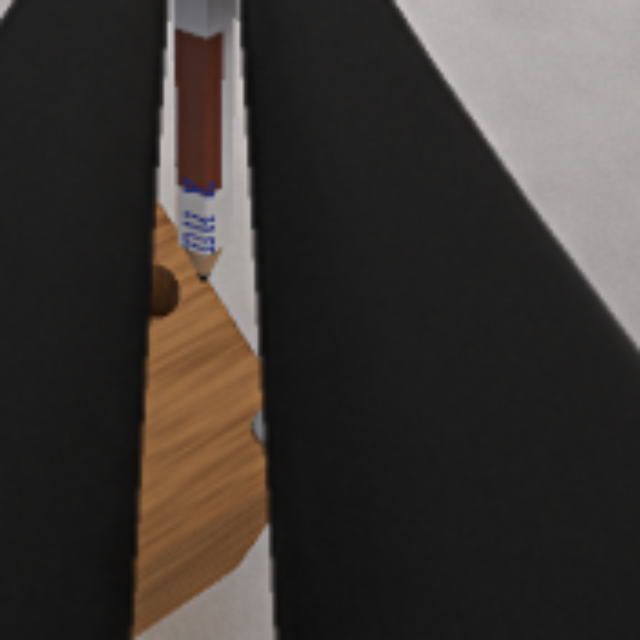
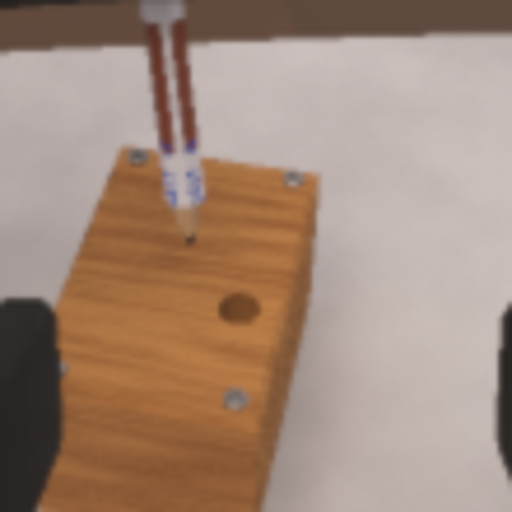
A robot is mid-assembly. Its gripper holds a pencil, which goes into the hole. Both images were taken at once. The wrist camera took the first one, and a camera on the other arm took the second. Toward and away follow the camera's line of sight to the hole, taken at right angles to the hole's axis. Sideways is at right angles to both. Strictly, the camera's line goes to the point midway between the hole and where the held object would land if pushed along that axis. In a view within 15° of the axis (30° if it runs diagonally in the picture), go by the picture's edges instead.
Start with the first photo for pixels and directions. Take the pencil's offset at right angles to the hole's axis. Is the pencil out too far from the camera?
No
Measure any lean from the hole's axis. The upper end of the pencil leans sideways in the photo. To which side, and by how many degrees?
Left, 16°
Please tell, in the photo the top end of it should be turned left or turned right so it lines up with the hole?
right
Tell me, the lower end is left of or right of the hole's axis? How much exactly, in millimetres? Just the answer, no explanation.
5.8 mm right
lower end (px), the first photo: (203, 280)
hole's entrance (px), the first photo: (151, 290)
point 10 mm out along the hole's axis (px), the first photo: (167, 253)
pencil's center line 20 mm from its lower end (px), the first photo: (203, 173)
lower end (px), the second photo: (191, 244)
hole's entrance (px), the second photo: (239, 308)
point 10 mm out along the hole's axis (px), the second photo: (240, 274)
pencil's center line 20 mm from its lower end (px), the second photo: (179, 148)
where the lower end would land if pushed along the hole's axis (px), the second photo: (191, 345)
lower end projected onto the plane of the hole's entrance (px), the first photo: (152, 385)
